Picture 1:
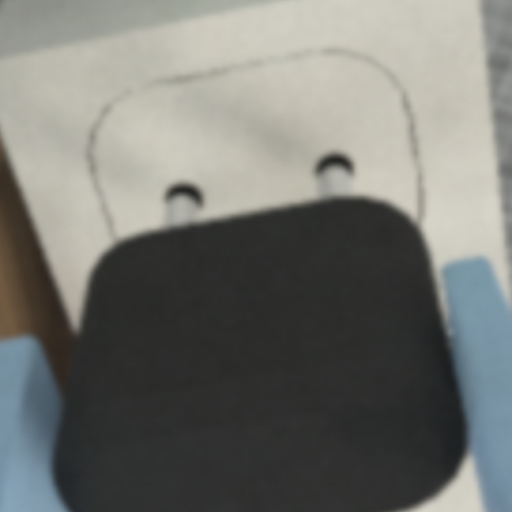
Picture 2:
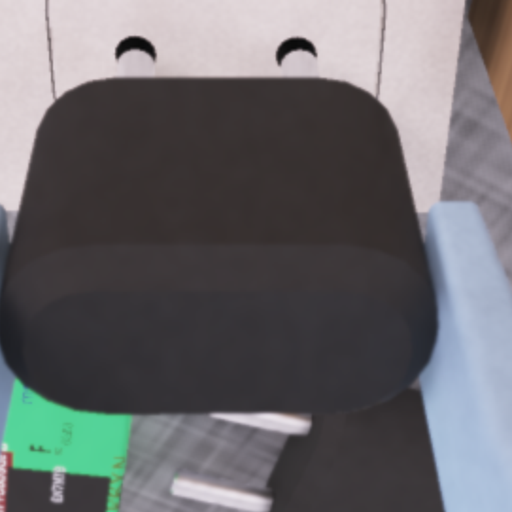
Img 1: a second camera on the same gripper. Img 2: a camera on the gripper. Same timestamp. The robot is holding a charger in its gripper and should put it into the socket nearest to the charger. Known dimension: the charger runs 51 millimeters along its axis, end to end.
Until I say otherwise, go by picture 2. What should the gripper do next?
It's lined up and straight, so guide it straight in.
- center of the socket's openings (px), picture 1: (259, 185)
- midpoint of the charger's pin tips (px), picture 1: (257, 195)
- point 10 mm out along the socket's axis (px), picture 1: (259, 227)
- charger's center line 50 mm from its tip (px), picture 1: (258, 473)
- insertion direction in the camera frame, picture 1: [-0.02, -0.60, 0.80]
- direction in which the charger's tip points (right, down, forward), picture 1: [-0.01, -0.60, 0.80]
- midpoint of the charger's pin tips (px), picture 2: (217, 65)
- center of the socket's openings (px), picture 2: (216, 55)
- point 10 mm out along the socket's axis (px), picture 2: (215, 96)
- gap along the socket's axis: 2.5 mm
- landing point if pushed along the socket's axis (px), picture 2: (217, 55)
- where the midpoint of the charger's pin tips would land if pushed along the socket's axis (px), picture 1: (257, 185)
